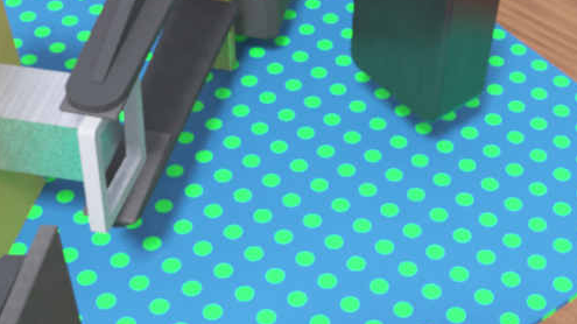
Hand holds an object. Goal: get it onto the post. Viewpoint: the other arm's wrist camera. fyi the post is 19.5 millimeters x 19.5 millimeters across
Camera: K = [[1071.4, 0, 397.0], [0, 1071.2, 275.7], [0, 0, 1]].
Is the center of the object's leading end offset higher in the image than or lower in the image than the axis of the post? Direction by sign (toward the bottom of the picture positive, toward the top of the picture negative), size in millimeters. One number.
3

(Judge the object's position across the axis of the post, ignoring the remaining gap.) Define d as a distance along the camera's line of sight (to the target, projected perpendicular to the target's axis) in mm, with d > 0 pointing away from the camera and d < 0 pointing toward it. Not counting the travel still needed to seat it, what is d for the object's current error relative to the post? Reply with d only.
-3

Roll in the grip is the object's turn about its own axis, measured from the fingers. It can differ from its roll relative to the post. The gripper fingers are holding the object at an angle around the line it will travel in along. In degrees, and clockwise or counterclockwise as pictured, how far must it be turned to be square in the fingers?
7 degrees, counterclockwise

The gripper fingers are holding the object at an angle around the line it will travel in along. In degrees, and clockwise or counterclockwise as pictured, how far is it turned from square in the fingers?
7 degrees, clockwise

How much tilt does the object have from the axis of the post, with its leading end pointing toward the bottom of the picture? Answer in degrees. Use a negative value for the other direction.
-1

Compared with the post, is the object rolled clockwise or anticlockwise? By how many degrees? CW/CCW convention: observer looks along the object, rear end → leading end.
clockwise, 7°
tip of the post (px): (106,131)
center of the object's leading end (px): (106,144)
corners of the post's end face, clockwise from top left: (112,79), (123,134), (100,183), (86,129)
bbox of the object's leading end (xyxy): [76, 56, 132, 233]
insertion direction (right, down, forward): [-0.99, -0.15, 0.06]
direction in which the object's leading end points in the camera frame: [-0.98, -0.17, 0.04]
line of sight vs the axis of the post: 70°
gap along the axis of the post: 2 mm
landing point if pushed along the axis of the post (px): (100,143)
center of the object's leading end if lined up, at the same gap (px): (112,132)
